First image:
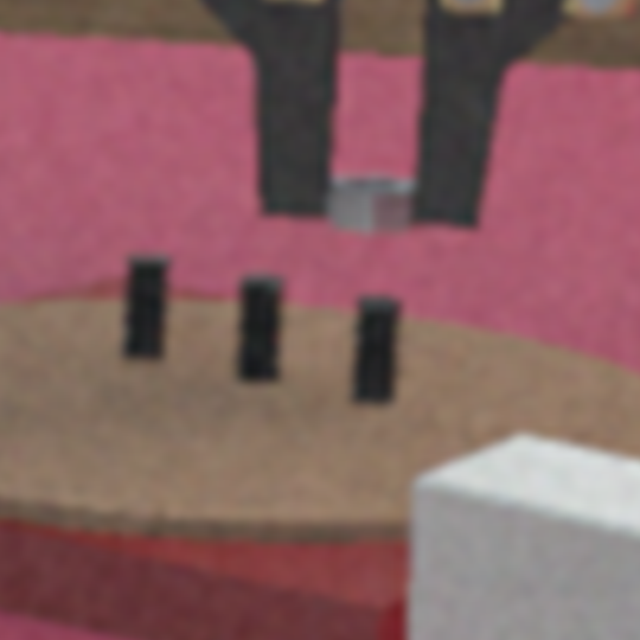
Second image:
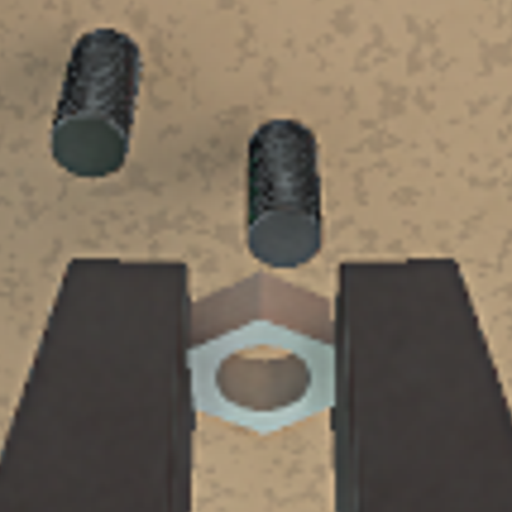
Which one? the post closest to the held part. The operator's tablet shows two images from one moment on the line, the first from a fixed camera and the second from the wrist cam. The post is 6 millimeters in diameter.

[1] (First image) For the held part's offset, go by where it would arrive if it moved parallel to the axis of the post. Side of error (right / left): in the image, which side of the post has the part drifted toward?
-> Left

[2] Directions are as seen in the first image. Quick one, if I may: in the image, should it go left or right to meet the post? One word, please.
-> right

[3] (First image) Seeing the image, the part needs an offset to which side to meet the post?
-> The right
